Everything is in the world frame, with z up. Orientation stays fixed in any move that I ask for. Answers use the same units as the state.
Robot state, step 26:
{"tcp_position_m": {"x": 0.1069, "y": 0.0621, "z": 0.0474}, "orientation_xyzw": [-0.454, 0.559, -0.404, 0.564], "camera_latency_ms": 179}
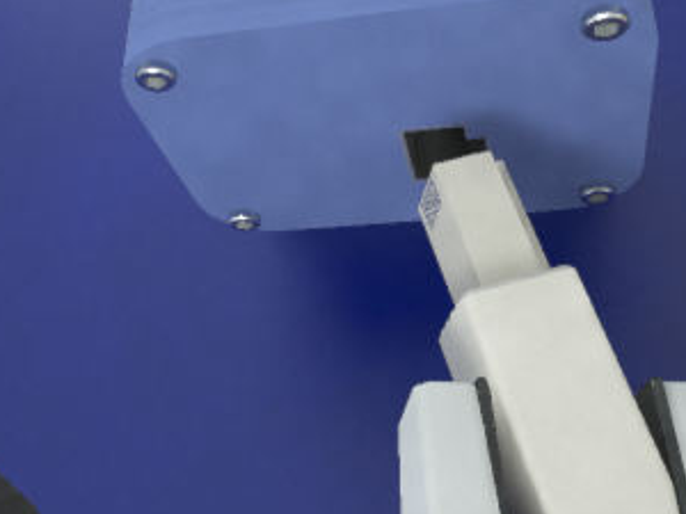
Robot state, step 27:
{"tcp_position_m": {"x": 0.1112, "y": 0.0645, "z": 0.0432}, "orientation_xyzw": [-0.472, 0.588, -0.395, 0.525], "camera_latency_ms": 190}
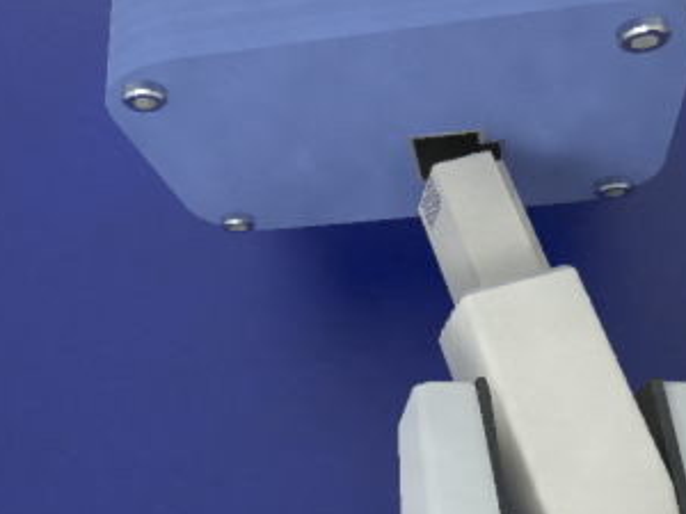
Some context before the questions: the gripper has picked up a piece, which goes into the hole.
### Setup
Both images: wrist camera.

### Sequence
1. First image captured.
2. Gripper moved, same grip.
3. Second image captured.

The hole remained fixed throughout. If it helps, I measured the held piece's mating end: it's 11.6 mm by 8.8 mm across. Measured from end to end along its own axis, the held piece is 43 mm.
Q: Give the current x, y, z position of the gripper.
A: {"x": 0.1112, "y": 0.0645, "z": 0.0432}

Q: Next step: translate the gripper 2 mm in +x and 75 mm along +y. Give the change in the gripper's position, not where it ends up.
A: {"x": 0.0020, "y": 0.0750, "z": 0.0000}

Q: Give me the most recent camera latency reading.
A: 190 ms

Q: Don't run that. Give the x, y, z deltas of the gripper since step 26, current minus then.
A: {"x": 0.0043, "y": 0.0024, "z": -0.0042}
